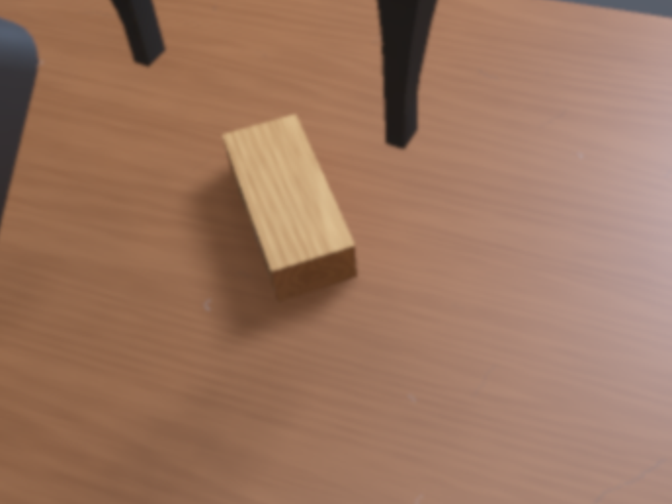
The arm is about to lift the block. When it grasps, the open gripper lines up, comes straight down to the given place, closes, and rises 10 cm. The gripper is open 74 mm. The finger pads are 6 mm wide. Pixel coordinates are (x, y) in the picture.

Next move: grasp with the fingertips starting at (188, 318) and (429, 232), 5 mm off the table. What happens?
It's held firmly, and lifts cleanly.
